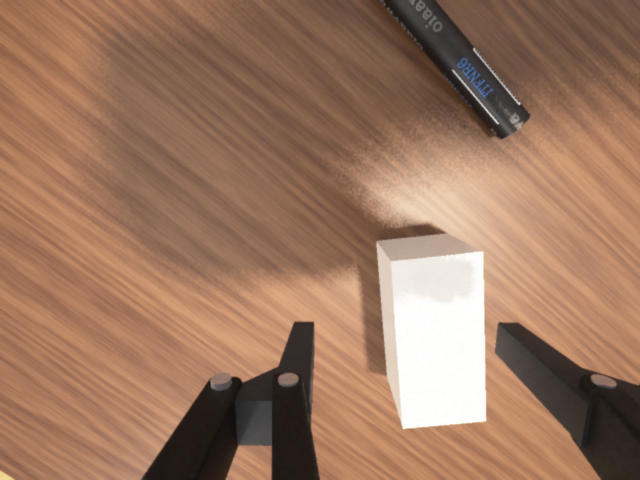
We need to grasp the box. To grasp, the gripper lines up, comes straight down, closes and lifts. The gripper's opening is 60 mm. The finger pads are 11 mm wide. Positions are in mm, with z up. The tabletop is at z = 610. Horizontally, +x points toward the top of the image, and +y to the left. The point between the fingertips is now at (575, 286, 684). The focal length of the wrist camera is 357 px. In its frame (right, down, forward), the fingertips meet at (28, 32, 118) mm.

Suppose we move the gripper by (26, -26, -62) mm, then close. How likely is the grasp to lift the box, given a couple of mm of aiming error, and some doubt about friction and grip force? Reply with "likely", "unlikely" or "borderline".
unlikely

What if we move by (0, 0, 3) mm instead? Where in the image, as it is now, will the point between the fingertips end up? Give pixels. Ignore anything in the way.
(407, 341)

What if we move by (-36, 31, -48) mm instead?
(315, 358)
